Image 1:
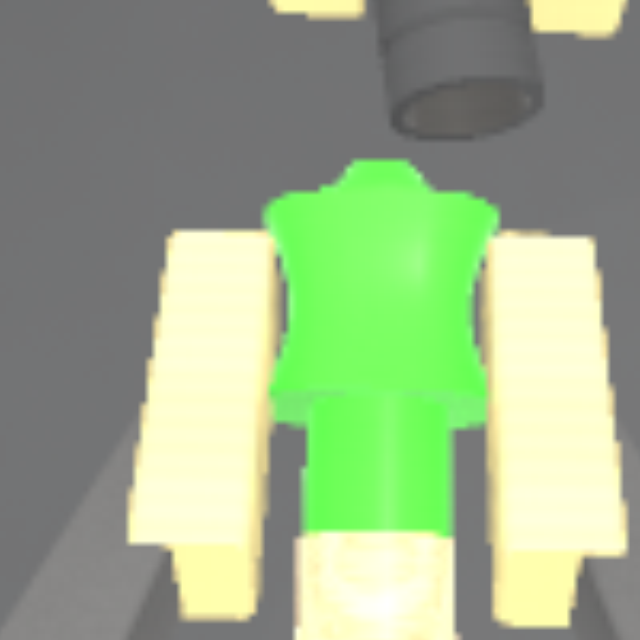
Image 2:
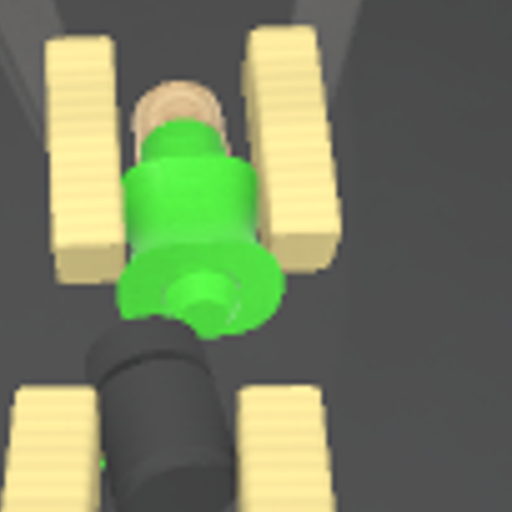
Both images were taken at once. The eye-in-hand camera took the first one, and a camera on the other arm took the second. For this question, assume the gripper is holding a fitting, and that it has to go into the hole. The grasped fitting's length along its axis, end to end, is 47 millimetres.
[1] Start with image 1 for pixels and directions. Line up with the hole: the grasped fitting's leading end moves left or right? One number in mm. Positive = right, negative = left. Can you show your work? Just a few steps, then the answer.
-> Tip at (381, 171), hole at (467, 110)
Gap along the axis ≈ 5.8 mm
Pushed straight in, it lands at (375, 120)
Its miss has a component of 92.5 px left
Scale that way ≈ 9.59 px/mm
Offset = 92.5 / 9.59 = 9.6 mm
Final answer: 9.6

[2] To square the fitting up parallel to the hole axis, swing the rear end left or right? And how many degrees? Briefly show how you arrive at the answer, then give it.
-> Tip at (381, 171)
30 mm back along its center line: (377, 461)
If it were straight, that would be at (419, 459)
The difference has a component of 41.0 px left
At about 10.4 px/mm, that's 41.0 / 10.4 = 3.9 mm
Its rear end leans asin(3.9 / 30) = 7° that way, so its tip points right
Final answer: Right, 7°
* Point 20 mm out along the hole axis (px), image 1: (495, 292)
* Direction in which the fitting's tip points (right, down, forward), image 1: [0.03, -0.94, 0.35]
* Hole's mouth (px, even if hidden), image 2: (143, 359)
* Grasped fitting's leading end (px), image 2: (204, 318)
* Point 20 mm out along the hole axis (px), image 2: (118, 262)
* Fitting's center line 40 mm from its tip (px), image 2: (181, 146)
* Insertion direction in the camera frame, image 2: [0.20, 0.72, -0.67]
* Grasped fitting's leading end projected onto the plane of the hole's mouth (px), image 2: (213, 347)

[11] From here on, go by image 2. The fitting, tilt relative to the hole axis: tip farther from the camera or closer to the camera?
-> Closer
